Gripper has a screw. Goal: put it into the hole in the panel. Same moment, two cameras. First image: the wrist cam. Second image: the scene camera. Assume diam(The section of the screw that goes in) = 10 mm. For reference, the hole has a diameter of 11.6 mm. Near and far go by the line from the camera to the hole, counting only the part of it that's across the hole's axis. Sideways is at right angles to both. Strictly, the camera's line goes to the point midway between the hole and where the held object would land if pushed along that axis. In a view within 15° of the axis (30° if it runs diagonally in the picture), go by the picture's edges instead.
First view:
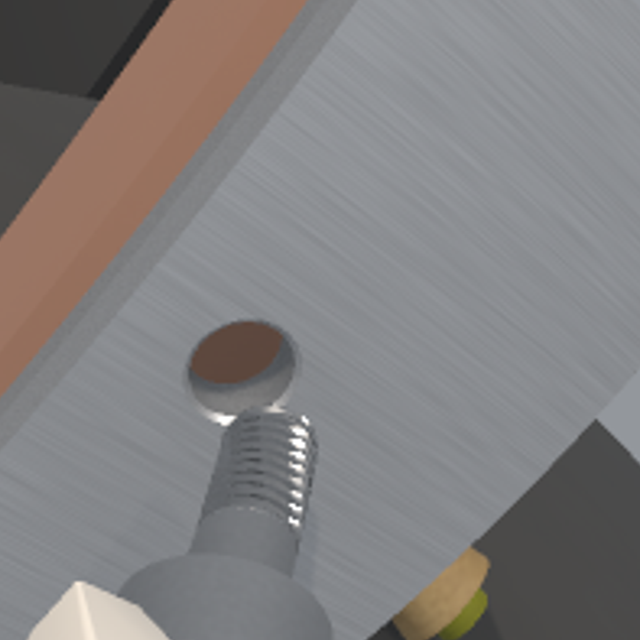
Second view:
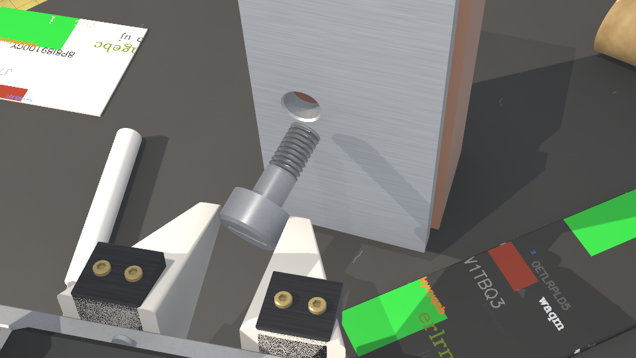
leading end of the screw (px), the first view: (271,441)
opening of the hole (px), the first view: (243,373)
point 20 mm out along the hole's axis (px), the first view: (279,490)
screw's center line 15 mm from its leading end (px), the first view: (245,546)
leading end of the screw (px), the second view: (306,131)
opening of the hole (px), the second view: (301,107)
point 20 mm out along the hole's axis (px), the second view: (278,157)
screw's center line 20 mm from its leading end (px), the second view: (273,188)
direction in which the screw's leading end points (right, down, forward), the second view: [0.47, -0.84, 0.27]
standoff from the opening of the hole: 7.1 mm
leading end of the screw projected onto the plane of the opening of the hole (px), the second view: (314,113)
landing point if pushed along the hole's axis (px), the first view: (259,403)
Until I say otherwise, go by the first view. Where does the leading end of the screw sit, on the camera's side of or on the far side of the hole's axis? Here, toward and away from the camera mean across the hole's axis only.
far side
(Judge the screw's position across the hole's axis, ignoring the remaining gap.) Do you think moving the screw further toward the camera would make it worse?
No
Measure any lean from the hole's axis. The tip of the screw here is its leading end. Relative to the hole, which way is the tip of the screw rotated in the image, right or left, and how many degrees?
Right, 19 degrees
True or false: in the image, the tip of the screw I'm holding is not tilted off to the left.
True
